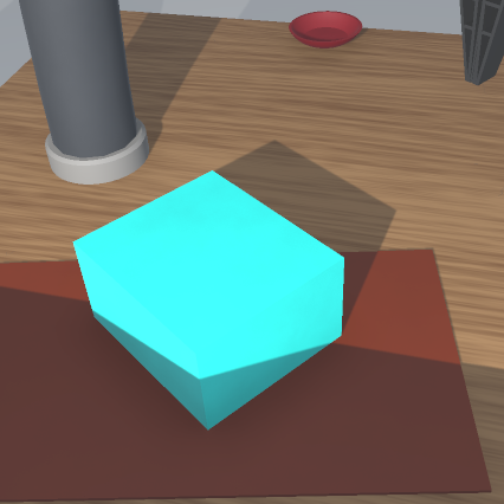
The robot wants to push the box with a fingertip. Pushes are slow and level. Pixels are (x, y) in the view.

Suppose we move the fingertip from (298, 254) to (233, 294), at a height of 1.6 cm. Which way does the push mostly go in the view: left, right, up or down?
left

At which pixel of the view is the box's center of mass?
(210, 289)

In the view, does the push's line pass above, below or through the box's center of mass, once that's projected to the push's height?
Through it

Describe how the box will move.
It slides along with almost no turn.
